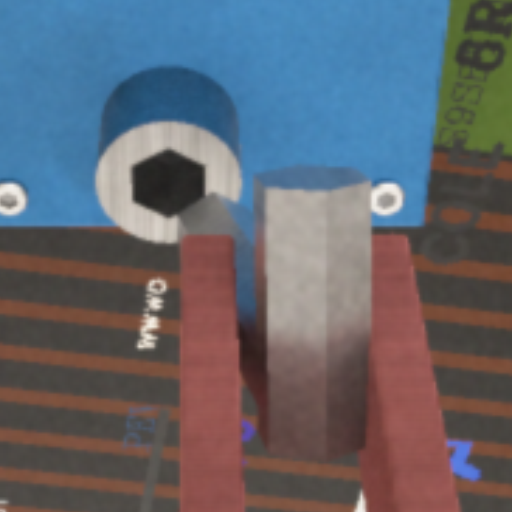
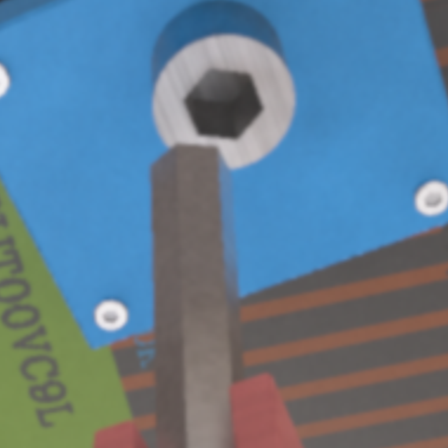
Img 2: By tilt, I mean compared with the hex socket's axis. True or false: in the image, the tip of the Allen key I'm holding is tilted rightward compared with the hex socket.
True

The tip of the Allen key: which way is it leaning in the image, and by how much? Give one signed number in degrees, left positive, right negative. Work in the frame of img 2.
-3°

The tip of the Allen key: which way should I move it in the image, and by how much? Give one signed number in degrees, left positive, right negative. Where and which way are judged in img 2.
3°

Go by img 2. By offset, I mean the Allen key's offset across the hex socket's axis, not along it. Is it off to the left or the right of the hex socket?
left

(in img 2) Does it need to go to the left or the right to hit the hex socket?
right

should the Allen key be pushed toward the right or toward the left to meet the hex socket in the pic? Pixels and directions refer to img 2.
toward the right

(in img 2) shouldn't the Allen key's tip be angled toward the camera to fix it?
no

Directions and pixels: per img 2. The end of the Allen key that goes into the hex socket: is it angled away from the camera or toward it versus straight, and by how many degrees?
Toward the camera, 23°

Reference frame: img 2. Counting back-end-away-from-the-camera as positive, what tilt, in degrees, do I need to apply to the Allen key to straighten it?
-23 degrees

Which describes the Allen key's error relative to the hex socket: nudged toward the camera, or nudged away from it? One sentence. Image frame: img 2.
It's nudged away from the camera.

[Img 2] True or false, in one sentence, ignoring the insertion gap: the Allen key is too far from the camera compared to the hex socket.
True, it is too far from the camera.
